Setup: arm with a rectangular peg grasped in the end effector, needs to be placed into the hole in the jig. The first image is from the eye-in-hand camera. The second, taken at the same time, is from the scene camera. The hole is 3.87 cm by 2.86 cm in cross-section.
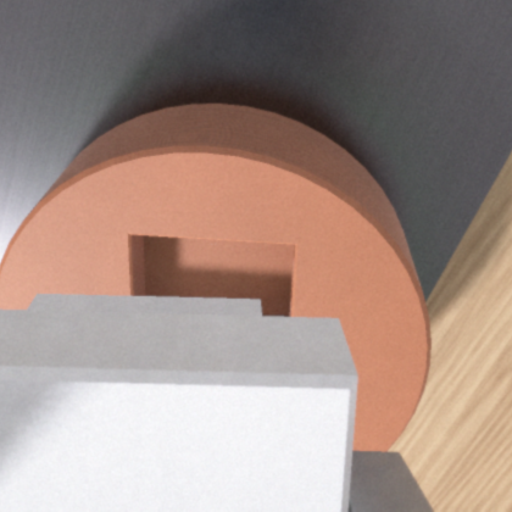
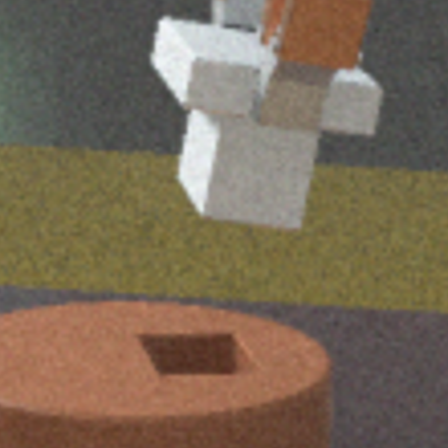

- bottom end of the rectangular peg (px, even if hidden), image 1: (149, 366)
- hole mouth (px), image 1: (211, 293)
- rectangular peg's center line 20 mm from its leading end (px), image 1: (133, 440)
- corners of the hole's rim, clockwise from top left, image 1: (130, 235), (295, 245), (289, 347), (134, 336)
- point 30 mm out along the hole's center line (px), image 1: (193, 378)
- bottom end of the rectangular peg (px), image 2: (236, 205)
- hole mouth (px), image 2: (199, 353)
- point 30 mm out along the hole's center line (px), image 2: (201, 248)
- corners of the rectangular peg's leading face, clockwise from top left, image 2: (181, 181), (266, 193), (294, 231), (204, 218)
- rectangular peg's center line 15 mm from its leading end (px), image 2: (246, 155)
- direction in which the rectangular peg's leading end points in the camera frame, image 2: [-0.19, 0.98, 0.10]
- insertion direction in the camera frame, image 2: [-0.03, 1.00, 0.05]
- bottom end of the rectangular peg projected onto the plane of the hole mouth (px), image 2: (232, 345)
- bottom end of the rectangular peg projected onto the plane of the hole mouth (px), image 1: (184, 251)

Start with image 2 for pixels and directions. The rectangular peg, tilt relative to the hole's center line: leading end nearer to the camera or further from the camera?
further

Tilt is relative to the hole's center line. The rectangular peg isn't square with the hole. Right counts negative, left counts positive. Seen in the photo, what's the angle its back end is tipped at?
-10°

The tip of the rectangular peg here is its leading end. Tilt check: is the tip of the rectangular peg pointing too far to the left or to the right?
left

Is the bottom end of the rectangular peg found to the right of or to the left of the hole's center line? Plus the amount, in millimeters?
9.5 mm right

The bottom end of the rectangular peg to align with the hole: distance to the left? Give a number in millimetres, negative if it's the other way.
9.5

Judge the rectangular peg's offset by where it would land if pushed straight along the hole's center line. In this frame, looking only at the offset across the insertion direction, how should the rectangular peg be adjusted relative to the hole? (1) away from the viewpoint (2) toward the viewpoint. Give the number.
2

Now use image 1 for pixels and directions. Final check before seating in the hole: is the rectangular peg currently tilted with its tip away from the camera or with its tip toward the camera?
It is tilted with its tip 10° away from the camera.

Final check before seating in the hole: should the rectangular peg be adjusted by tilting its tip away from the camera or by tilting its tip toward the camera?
It should be adjusted by tilting its tip 10° toward the camera.
